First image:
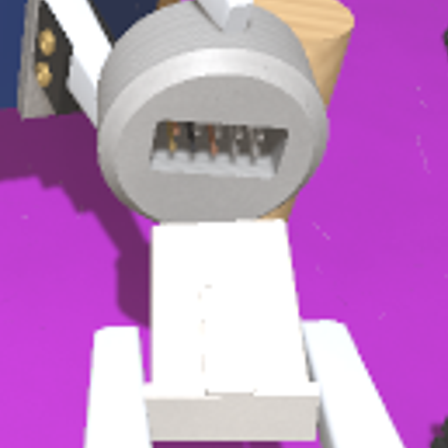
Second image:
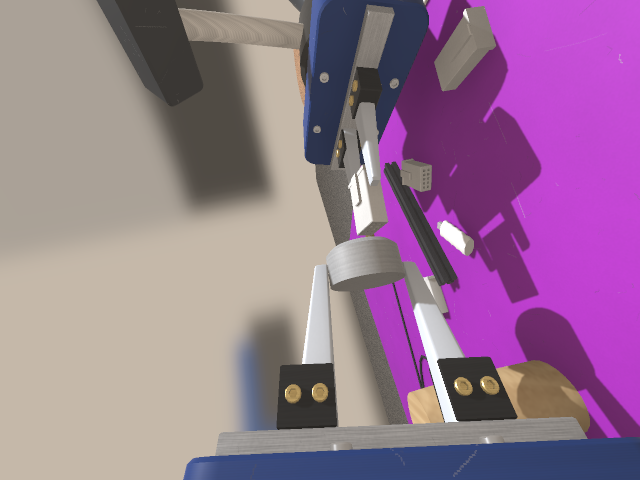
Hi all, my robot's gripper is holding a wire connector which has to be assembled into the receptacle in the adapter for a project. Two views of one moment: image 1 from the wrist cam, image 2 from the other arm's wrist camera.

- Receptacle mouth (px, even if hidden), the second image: (357,249)
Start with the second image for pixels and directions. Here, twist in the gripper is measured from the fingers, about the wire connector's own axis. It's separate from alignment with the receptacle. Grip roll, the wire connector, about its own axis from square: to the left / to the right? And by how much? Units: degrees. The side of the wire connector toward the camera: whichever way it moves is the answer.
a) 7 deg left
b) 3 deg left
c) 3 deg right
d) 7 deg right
d
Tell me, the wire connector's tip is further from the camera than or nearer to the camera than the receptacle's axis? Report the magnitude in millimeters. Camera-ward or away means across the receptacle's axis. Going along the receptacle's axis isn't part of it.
Further, 3.2 mm
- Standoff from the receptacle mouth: 9.4 mm
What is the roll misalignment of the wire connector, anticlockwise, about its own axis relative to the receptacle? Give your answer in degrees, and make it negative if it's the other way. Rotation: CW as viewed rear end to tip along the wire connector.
12
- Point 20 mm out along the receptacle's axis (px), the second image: (349,210)
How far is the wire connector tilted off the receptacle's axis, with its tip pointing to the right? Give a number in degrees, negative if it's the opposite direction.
-3
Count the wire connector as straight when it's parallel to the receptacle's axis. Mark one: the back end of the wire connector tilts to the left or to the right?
right
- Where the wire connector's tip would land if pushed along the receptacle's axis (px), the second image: (376,247)
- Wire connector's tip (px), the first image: (218,242)
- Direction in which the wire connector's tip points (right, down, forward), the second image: [0.09, 0.94, -0.32]
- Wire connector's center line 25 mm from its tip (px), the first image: (228,390)
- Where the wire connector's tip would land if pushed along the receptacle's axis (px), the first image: (210,199)
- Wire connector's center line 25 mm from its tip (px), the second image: (364,183)
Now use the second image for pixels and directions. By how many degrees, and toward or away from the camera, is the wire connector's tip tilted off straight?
3 degrees, away from the camera.
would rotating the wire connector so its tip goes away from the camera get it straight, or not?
no
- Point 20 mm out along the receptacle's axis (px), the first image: (235,248)
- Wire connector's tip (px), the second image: (371,229)
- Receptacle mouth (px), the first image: (217,150)
